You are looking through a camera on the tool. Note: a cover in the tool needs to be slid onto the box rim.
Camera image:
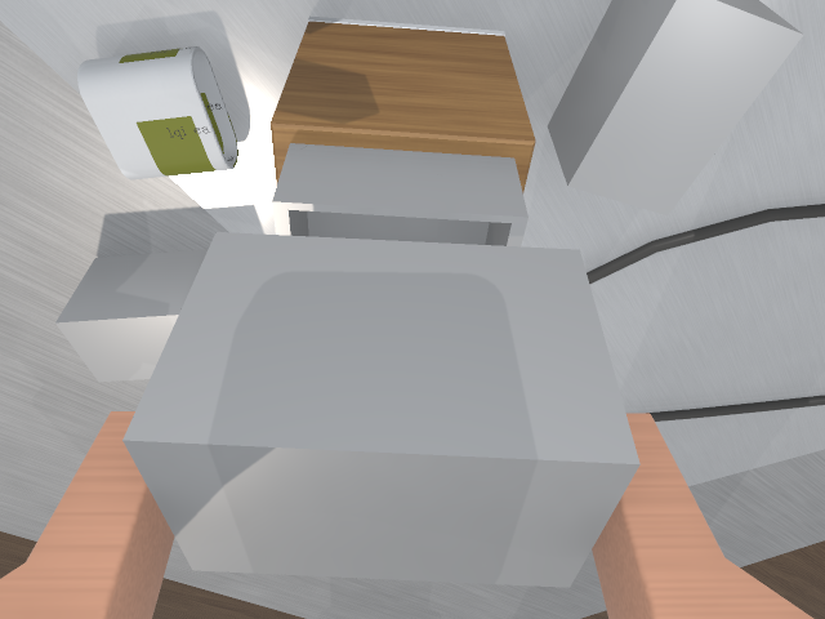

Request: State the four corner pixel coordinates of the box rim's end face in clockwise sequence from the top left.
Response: [272, 201], [528, 217], [503, 318], [283, 307]
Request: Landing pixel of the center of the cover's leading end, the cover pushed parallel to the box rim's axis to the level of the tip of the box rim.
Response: [398, 236]
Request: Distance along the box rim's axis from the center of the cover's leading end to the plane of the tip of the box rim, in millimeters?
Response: 19.9 mm
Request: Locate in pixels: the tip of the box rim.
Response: [397, 265]
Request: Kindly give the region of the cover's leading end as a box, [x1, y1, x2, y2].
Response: [216, 230, 579, 387]
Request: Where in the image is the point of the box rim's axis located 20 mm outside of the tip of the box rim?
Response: [394, 347]
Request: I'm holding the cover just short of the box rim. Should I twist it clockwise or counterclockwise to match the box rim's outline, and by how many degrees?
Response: Clockwise, 2 degrees.
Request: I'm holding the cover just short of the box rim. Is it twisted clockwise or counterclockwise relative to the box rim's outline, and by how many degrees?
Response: Counterclockwise, 2 degrees.
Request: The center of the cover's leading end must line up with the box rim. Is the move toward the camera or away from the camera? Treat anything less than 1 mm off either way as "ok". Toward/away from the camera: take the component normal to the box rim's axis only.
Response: Away
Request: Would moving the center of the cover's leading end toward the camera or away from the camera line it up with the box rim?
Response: Away
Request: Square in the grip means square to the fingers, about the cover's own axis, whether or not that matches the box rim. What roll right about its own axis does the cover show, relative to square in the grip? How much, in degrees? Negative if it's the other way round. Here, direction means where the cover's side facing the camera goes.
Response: 0
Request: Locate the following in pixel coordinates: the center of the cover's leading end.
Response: [396, 317]
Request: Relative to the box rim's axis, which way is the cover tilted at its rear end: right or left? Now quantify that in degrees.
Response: Left, 1°
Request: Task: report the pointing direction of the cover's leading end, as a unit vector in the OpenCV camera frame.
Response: [0.03, -0.69, 0.72]
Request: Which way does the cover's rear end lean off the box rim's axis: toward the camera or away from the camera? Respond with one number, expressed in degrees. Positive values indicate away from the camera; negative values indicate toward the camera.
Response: 0
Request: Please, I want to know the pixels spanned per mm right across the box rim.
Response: 5.5
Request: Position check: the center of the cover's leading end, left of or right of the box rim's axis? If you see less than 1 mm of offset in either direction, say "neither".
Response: neither
